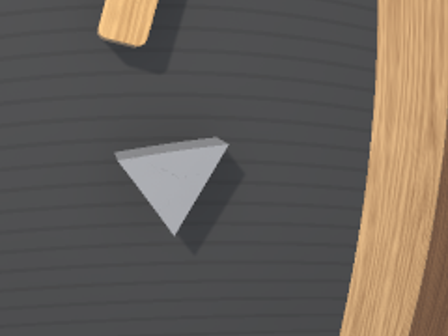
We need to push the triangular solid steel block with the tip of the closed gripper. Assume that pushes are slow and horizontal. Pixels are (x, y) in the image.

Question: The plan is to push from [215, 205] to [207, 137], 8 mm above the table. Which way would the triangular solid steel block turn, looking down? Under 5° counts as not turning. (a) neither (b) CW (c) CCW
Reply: c
